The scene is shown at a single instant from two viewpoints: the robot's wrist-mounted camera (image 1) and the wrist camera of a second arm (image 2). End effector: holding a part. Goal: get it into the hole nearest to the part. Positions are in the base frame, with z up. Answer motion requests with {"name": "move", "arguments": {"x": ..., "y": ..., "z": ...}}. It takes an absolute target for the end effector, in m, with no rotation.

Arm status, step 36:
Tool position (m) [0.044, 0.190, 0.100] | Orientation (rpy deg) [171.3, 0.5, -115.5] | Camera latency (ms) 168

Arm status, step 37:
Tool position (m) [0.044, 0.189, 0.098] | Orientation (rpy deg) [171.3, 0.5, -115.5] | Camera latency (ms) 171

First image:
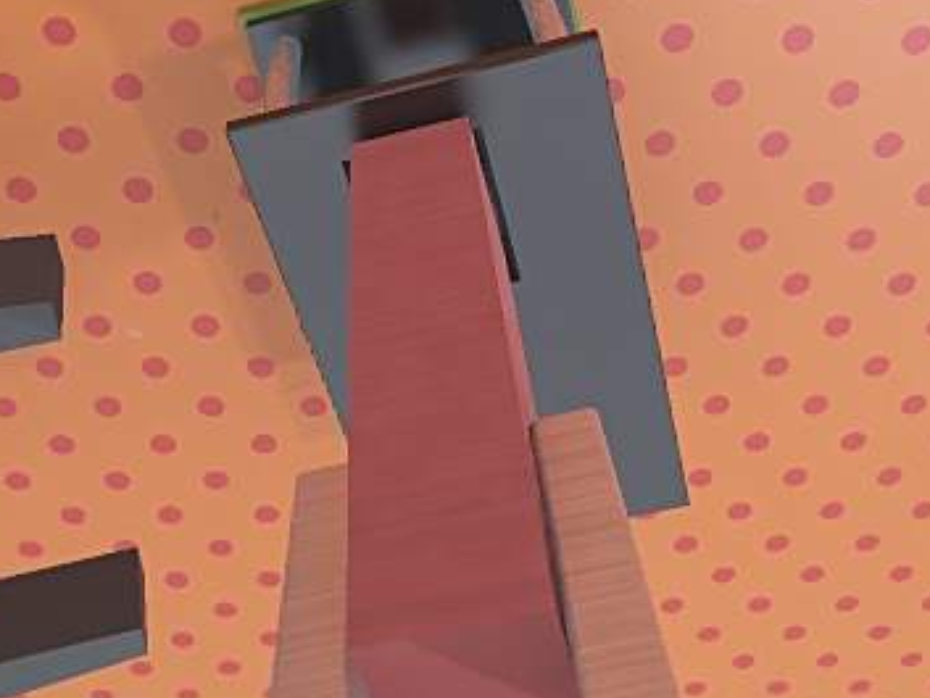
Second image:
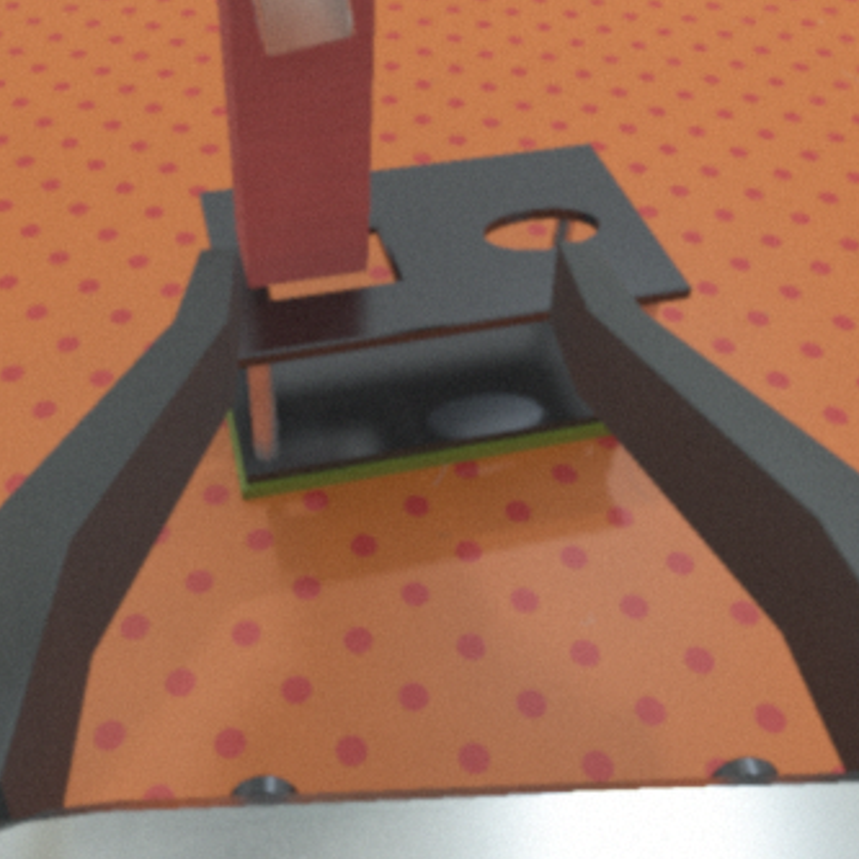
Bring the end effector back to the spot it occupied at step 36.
{"name": "move", "arguments": {"x": 0.044, "y": 0.190, "z": 0.100}}
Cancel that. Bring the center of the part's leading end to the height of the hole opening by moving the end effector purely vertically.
{"name": "move", "arguments": {"x": 0.044, "y": 0.189, "z": 0.096}}
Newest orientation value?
[171.3, 0.5, -115.5]
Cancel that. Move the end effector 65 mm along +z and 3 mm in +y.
{"name": "move", "arguments": {"x": 0.044, "y": 0.192, "z": 0.163}}
